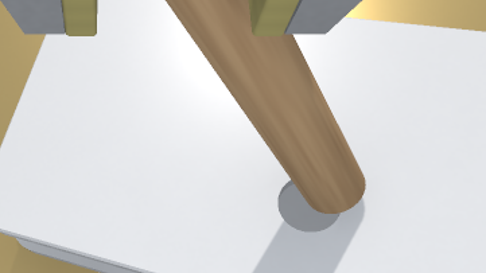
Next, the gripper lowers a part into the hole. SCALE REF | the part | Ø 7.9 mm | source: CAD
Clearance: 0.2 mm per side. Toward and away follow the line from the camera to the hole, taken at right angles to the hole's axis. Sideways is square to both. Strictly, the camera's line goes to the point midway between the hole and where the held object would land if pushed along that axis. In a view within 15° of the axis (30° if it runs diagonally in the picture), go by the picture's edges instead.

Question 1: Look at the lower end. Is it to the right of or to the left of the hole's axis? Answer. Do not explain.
right
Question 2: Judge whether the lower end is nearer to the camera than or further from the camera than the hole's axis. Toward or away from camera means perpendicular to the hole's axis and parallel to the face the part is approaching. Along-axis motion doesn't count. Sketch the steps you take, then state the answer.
Lower end at (334, 187), hole at (309, 203)
Gap along the axis ≈ 1.7 mm
Pushed straight in, it lands at (332, 191)
Its miss has a component of 17.2 px further from the camera
Scale that way ≈ 6.85 px/mm
Offset = 17.2 / 6.85 = 2.5 mm
Answer: further
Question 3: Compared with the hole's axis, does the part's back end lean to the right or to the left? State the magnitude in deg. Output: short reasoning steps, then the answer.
Lower end at (334, 187)
30 mm back along its center line: (247, 43)
If it were straight, that would be at (377, 67)
The difference has a component of 134.6 px to the left
At about 11.46 px/mm, that's 134.6 / 11.46 = 11.7 mm
Its back end leans asin(11.7 / 30) = 23° that way, so its lower end points to the right
Answer: 23 degrees left
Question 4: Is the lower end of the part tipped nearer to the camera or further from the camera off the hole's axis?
nearer
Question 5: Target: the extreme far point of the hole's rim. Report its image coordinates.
(317, 176)
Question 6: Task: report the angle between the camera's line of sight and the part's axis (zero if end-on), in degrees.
32
